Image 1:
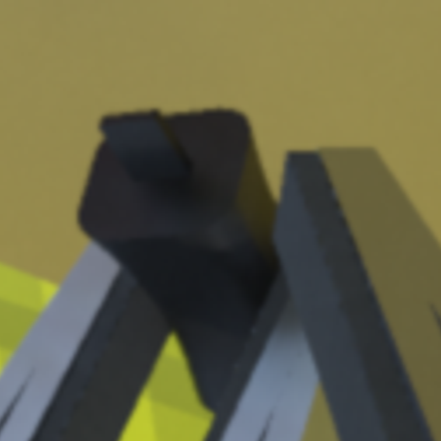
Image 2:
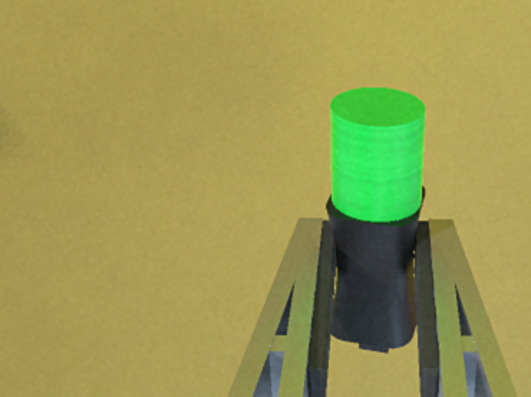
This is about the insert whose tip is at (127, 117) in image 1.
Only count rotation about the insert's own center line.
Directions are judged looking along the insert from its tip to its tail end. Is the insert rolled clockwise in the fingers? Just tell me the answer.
No

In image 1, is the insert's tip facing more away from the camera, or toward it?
Toward
